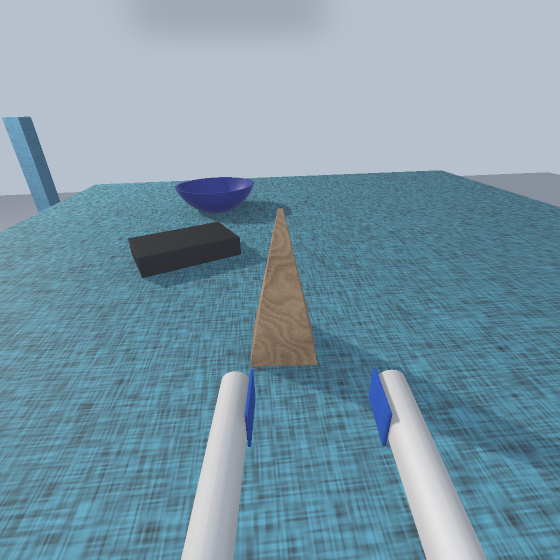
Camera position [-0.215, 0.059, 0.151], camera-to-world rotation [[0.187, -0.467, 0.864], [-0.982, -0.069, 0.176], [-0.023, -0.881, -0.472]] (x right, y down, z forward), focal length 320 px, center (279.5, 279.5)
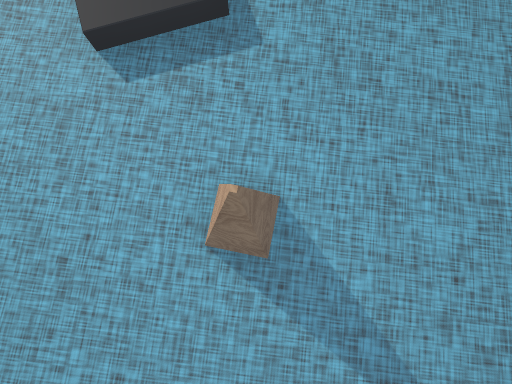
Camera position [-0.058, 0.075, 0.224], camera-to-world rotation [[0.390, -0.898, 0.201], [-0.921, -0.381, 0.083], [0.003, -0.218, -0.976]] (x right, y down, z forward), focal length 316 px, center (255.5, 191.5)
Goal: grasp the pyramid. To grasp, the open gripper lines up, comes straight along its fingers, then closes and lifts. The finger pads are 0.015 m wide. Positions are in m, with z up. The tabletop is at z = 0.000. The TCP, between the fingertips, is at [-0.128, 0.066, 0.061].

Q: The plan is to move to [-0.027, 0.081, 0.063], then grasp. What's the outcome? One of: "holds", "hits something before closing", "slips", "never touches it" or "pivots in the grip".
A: hits something before closing

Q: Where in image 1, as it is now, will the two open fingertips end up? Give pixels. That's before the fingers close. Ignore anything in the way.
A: [271, 262] and [337, 261]

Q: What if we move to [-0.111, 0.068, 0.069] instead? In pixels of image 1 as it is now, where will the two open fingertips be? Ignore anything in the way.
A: [257, 338] and [363, 336]

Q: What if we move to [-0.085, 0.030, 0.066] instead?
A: [353, 315] and [447, 314]

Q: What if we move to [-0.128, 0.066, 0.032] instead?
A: [258, 434] and [362, 433]

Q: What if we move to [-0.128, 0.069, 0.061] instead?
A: [244, 382] and [360, 381]

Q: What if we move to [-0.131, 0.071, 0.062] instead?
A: [237, 384] and [355, 383]

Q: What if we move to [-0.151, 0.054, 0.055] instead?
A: [271, 456] and [409, 455]

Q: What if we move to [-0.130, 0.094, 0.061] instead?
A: [181, 377] and [293, 376]
